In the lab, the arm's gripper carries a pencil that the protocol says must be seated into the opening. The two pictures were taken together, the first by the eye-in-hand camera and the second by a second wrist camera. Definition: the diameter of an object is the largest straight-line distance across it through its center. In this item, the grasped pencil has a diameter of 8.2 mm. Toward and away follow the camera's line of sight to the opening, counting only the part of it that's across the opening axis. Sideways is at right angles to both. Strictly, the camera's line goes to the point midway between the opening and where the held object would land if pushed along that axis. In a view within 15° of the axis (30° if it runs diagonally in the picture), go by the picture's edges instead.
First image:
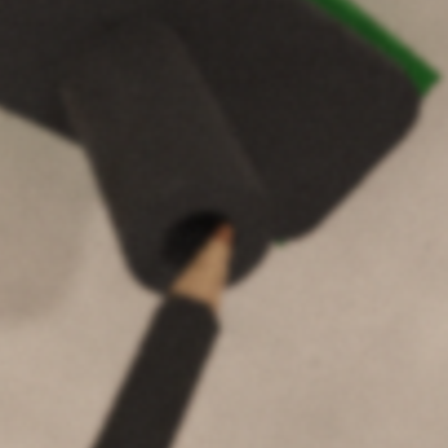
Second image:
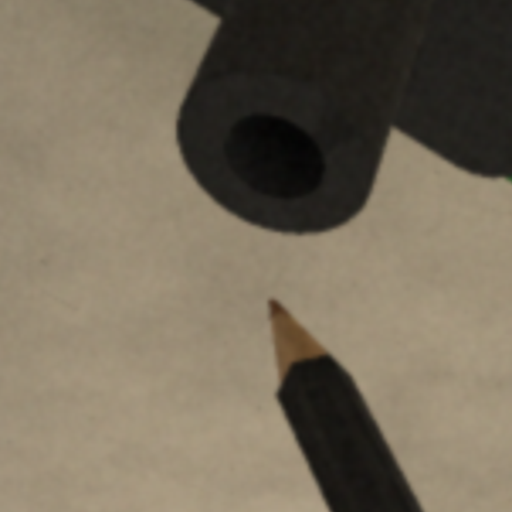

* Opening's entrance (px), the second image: [274, 157]
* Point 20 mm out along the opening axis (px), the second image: [224, 287]

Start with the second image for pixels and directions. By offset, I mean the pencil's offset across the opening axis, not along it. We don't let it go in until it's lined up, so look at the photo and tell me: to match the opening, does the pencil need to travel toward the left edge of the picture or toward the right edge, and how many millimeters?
Toward the left edge, 5.0 mm

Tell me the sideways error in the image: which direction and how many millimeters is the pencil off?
Right, 5.0 mm
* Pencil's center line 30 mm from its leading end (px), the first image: [150, 406]
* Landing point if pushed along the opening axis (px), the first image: [204, 180]

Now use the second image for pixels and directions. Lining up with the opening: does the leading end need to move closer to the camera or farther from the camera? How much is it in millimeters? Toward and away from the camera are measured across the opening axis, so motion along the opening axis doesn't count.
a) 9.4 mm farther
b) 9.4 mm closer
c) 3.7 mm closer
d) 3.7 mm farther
b

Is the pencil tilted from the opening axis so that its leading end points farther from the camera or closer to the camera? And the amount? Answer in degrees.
Farther, 21°

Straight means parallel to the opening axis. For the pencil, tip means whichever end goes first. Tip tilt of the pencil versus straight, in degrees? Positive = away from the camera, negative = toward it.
+21°
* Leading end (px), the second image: [271, 301]
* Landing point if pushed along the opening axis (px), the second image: [295, 235]
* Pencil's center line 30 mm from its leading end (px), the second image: [357, 473]

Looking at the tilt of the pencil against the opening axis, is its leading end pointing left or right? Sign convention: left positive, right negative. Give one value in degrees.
+25
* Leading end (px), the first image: [227, 228]
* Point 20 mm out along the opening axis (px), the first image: [243, 340]
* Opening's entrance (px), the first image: [201, 242]
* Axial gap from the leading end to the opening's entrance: 10.6 mm
